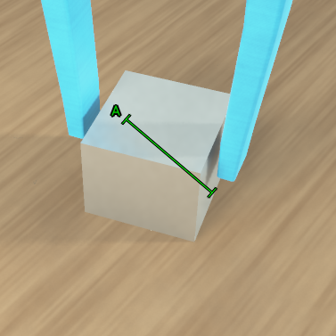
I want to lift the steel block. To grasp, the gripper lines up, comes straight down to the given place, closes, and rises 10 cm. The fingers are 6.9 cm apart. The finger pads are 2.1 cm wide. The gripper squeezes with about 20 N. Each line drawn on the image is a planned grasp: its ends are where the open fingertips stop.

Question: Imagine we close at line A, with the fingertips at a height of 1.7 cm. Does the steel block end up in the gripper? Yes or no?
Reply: No
